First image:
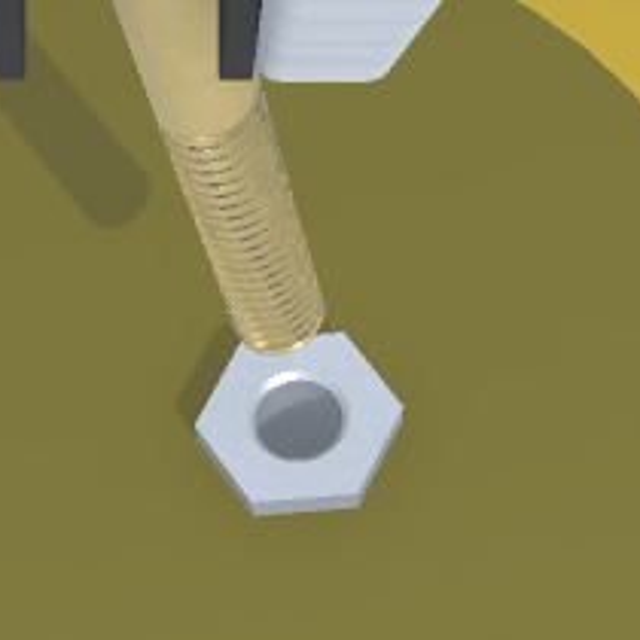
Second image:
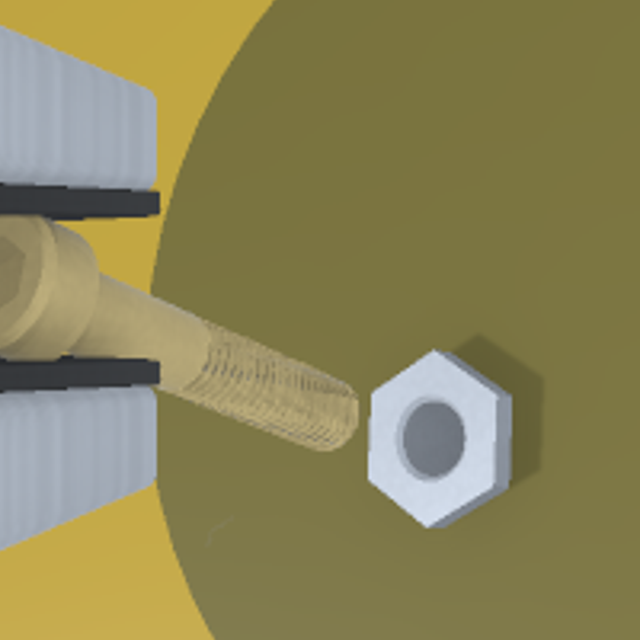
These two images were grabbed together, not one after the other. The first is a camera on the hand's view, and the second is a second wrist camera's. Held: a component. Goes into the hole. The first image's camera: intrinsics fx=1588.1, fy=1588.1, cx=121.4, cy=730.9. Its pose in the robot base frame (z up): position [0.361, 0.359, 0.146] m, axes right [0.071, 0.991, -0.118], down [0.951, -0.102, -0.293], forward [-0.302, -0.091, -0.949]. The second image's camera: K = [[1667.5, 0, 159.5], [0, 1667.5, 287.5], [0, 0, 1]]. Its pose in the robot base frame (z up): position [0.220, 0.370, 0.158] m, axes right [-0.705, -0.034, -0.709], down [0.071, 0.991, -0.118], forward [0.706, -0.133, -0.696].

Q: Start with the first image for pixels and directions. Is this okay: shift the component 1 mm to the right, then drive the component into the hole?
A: Not yet. Tilt the component's rear end 10° to the right and 5° toward the viewer, pivoting on its tip. Then make that move, and push it straight in.
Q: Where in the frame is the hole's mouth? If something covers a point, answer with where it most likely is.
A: (298, 416)
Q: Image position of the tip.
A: (279, 319)
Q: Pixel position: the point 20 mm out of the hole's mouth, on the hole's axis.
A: (294, 257)
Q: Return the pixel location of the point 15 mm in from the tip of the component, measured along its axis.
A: (227, 159)
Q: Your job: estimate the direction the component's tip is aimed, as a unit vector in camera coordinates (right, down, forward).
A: [0.28, 0.37, 0.89]
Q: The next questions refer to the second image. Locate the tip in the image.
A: (330, 416)
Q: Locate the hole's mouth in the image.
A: (430, 438)
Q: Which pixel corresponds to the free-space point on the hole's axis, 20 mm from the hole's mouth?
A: (275, 423)
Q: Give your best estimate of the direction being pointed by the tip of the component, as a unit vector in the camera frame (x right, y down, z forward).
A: [0.62, 0.28, 0.73]
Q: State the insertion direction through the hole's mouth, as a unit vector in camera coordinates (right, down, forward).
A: [0.71, 0.12, 0.70]
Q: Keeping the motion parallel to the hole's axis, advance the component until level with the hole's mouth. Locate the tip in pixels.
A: (430, 426)
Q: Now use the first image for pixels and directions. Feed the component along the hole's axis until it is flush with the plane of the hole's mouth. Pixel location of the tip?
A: (284, 418)
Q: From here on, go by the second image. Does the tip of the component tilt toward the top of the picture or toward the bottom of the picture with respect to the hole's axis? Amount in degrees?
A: 10° down
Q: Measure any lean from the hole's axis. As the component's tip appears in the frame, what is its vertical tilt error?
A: Tip tilted down
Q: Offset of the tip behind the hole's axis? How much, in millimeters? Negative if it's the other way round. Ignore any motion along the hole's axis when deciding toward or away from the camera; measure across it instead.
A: 0
